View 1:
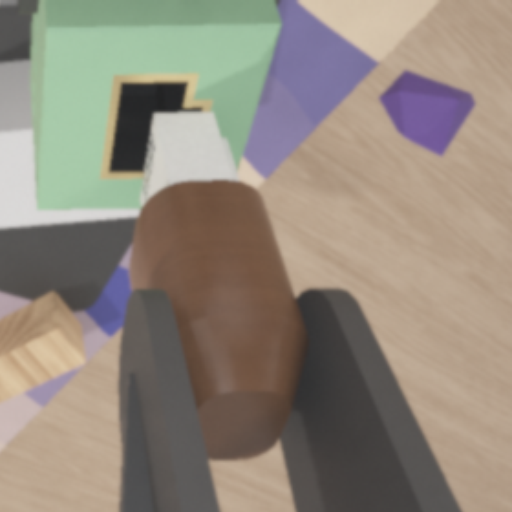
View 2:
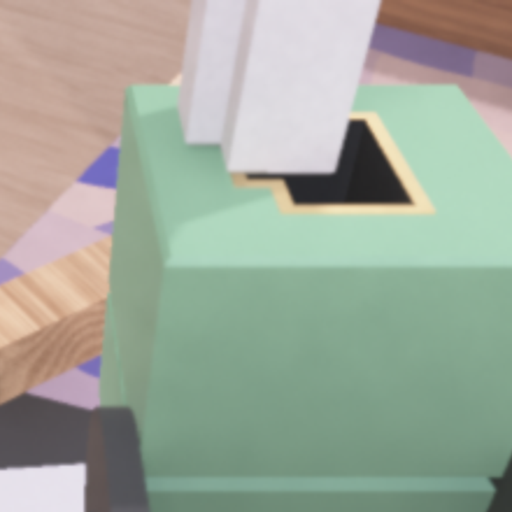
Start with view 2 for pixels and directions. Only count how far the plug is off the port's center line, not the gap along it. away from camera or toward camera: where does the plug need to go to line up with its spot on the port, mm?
toward camera, 2.2 mm

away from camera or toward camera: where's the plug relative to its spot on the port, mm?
away from camera, 2.2 mm

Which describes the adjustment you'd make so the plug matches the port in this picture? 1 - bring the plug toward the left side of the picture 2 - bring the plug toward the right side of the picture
2

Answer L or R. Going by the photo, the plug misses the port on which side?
L

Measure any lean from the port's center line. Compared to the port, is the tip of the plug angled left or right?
Left.

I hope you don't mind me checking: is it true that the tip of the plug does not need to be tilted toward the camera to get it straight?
No

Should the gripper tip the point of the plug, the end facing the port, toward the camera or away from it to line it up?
Toward the camera
